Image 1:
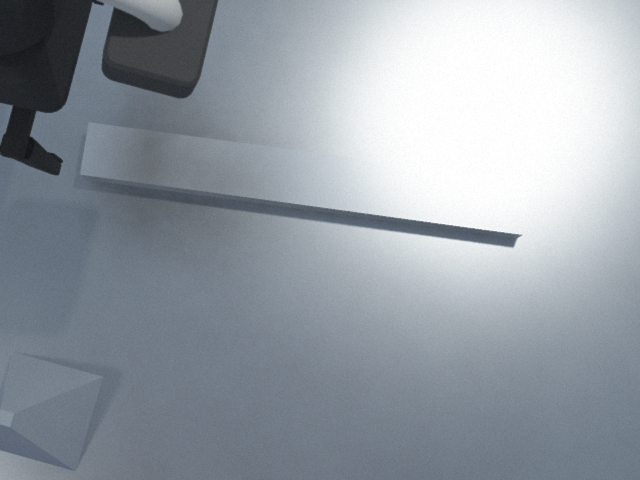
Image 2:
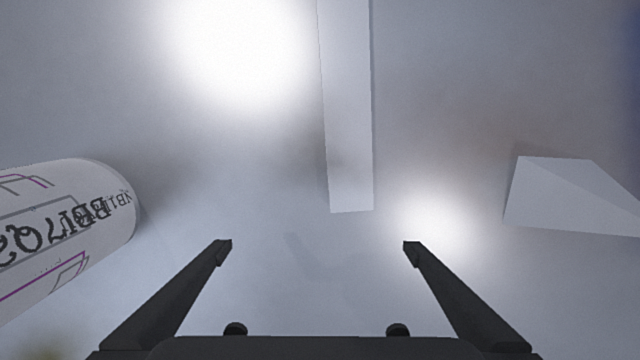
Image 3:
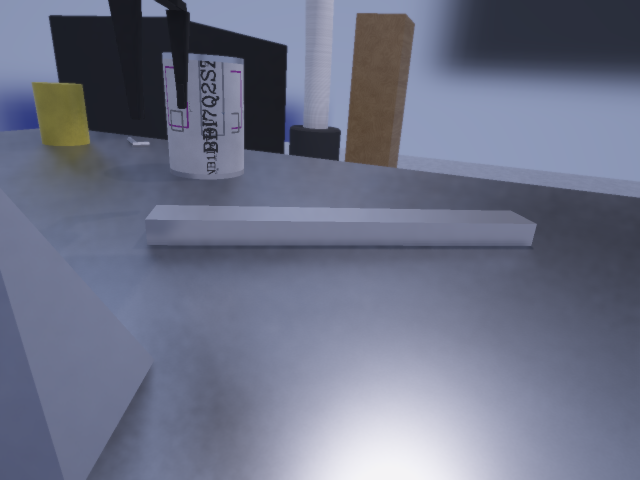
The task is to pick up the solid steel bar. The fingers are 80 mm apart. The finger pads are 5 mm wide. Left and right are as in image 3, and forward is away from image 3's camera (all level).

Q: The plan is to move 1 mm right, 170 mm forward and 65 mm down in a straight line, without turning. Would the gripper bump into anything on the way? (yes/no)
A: yes
